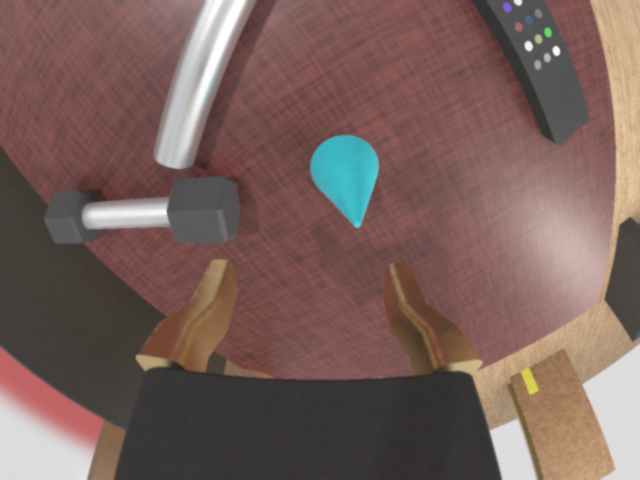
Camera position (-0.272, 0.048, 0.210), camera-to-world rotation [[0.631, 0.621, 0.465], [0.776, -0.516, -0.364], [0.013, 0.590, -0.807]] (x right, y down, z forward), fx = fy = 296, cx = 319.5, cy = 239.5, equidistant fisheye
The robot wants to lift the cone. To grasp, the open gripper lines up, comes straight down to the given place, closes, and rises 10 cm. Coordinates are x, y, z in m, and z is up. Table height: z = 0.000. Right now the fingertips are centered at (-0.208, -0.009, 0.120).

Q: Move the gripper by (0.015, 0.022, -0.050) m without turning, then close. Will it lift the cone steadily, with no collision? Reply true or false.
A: true

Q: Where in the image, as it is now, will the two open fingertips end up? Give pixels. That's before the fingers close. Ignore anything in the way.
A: (302, 212) and (414, 215)

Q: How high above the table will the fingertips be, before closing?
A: 0.070 m

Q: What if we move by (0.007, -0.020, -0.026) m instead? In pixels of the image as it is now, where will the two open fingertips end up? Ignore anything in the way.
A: (231, 268) and (350, 270)

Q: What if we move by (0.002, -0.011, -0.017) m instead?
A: (232, 266) and (362, 269)
